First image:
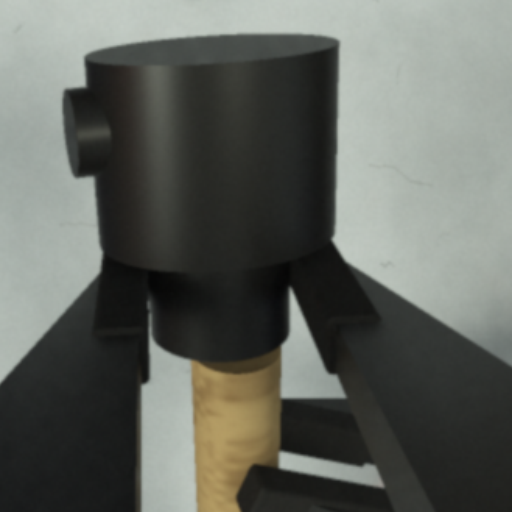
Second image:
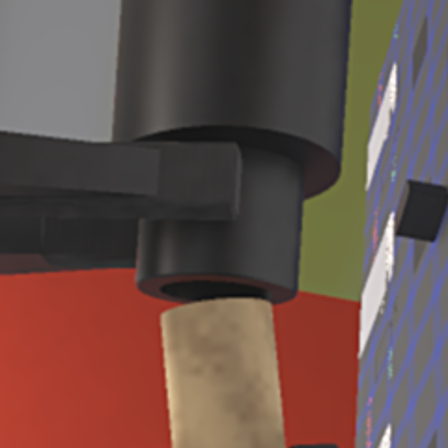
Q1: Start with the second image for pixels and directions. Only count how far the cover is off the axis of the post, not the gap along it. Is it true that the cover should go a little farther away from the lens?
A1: No
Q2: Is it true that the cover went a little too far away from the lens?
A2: Yes
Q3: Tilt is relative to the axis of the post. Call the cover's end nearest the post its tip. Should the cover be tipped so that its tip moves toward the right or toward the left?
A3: Its tip should move toward the right.
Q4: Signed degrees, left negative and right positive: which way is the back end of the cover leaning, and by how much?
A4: +9°
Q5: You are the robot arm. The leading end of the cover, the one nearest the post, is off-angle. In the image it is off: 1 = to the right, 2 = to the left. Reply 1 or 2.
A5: 2
